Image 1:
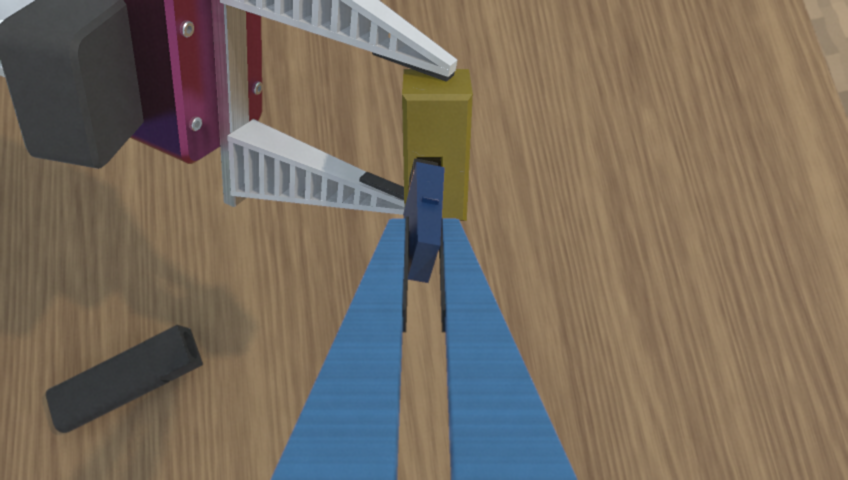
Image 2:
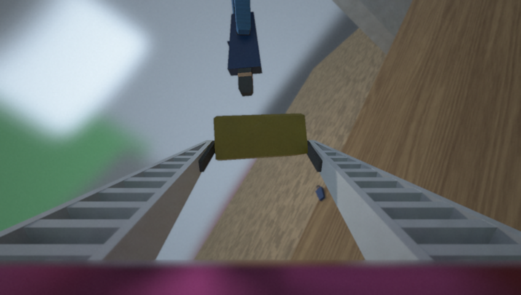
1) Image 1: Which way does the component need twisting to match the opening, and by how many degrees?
Counterclockwise, 13°

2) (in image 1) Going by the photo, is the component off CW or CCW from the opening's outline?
It's off 13° CW.

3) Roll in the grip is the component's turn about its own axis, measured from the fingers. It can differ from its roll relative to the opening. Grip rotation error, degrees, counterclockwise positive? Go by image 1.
-13°

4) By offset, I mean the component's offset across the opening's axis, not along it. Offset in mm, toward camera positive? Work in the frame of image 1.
7 mm

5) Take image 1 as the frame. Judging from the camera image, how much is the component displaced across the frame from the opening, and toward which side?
2 mm toward the left

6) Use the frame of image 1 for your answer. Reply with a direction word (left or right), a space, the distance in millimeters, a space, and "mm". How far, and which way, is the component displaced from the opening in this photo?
left 2 mm

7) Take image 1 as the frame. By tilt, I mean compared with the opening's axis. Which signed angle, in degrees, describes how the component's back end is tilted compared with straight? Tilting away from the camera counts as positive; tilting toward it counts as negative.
+2°
